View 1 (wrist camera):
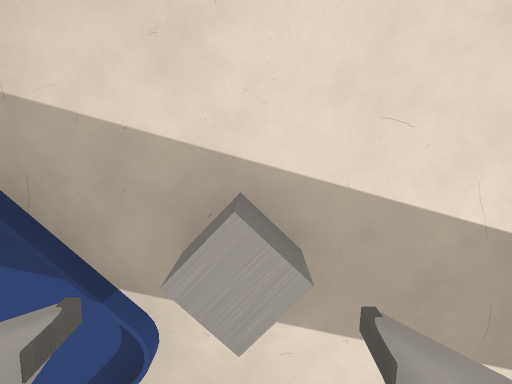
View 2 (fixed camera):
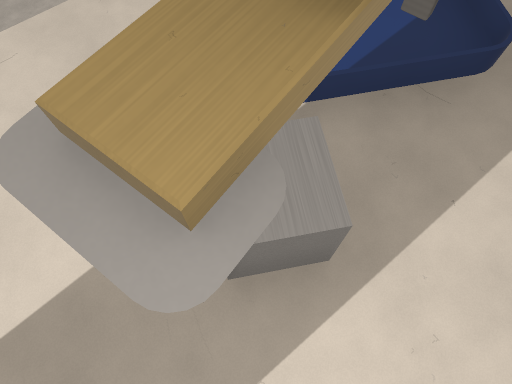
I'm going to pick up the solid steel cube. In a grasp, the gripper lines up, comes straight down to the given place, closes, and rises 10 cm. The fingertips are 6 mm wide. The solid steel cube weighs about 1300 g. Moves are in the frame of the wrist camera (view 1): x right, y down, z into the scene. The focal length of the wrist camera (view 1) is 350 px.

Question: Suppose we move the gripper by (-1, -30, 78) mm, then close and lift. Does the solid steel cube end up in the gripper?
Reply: No.

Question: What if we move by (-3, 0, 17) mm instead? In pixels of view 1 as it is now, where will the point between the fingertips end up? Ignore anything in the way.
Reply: (215, 298)

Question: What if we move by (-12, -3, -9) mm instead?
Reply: (178, 313)

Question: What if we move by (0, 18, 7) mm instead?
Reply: (222, 359)
